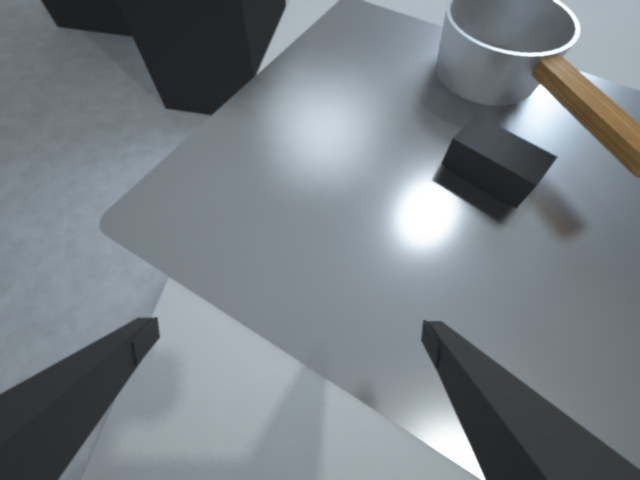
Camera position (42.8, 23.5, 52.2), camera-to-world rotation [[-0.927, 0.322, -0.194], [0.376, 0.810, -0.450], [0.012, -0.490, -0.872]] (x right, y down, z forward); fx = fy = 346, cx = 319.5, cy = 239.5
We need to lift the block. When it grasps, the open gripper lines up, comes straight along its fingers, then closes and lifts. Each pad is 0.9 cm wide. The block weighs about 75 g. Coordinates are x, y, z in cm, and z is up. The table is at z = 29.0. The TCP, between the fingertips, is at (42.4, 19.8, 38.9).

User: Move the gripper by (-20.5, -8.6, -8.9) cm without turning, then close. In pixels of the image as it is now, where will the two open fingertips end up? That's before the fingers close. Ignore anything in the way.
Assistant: (433, 170) and (554, 171)

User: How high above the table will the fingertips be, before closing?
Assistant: 1.0 cm

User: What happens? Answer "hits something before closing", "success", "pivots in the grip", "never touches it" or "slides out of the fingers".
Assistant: success

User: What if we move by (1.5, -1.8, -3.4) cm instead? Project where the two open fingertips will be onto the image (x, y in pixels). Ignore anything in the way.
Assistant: (149, 322) and (357, 325)

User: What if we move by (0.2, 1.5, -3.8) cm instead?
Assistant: (192, 382) and (412, 384)
